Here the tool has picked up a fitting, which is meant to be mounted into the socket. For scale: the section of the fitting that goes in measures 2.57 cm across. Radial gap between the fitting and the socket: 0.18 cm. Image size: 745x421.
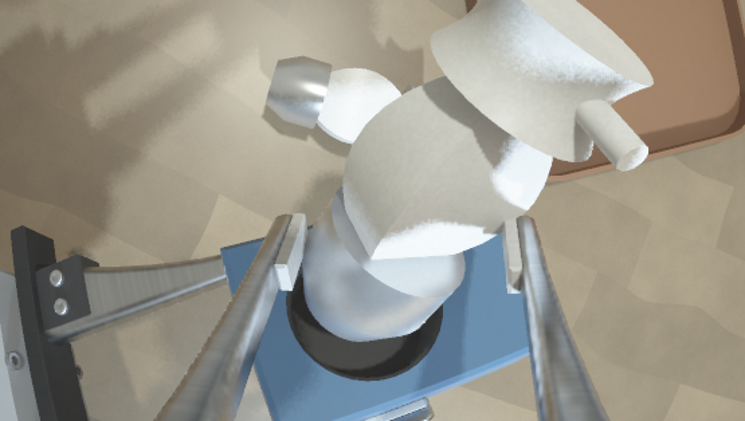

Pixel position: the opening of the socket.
[365, 303]
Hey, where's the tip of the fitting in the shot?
[346, 303]
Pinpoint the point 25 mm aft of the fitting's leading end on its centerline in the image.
[415, 215]
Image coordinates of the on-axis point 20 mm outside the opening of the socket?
[382, 271]
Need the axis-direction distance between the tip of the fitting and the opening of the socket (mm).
4 mm
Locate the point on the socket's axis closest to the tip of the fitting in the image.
[368, 297]
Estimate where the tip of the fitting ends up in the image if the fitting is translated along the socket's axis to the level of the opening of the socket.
[343, 309]
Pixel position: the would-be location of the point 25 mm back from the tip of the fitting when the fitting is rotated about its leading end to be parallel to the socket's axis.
[363, 258]
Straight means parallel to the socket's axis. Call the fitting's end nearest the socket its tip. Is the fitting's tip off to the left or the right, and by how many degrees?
The left, 11°
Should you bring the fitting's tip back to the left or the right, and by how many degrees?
The right, 11°
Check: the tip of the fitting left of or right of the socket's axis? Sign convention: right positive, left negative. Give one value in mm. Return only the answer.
-3
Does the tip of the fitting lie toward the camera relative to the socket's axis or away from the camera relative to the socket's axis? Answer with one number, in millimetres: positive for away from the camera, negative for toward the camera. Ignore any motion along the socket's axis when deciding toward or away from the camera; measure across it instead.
-3
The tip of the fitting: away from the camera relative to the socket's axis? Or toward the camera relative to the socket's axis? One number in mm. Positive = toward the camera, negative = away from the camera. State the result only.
+3
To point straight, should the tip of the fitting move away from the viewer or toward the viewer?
away
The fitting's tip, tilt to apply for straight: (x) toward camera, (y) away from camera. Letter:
y
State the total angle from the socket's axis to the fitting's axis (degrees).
31°
